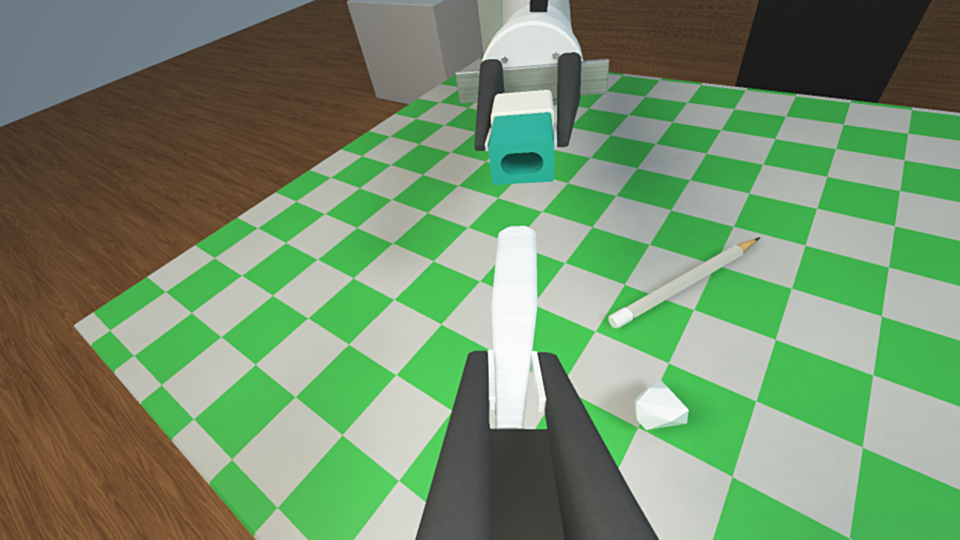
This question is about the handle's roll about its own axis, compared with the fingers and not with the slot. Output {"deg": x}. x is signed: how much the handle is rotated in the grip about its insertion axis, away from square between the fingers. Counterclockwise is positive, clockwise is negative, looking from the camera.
{"deg": 9}

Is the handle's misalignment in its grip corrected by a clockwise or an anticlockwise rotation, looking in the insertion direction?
Clockwise

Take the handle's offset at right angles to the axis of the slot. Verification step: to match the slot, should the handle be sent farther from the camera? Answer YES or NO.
NO

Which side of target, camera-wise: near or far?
Far.

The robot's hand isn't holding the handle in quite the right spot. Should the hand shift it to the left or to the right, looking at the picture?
It should shift it to the right.
